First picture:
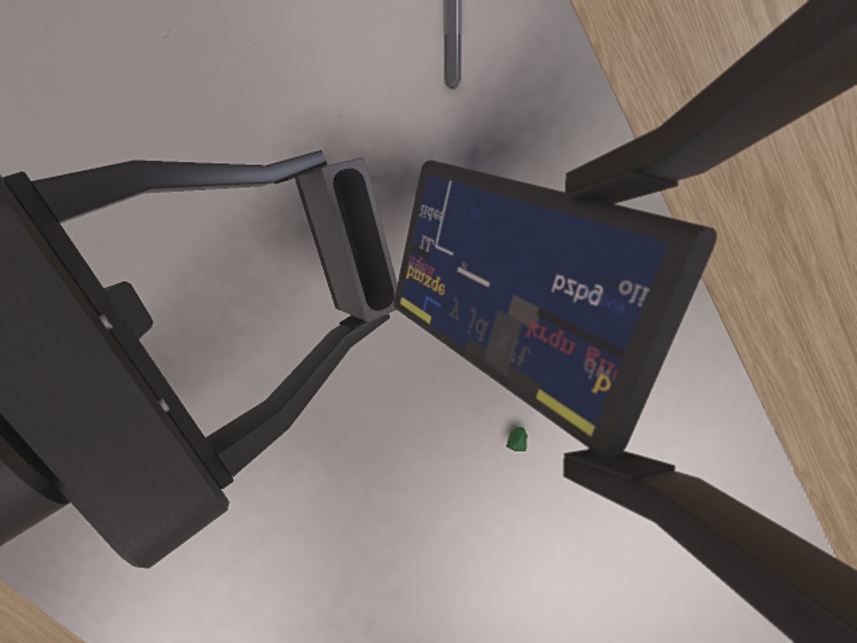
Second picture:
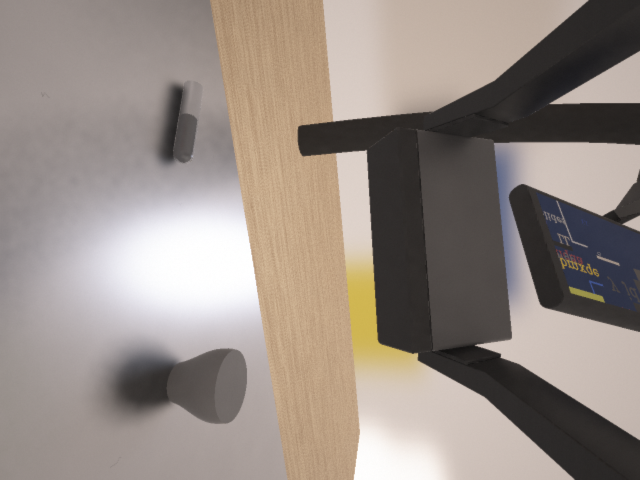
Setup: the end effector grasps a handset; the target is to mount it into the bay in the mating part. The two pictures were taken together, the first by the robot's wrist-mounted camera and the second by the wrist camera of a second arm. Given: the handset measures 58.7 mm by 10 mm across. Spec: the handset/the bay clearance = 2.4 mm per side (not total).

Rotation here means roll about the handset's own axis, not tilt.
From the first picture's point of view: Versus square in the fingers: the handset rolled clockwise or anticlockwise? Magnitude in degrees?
2 deg anticlockwise
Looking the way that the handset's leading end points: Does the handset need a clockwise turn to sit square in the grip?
Yes
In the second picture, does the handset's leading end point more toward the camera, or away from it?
Toward
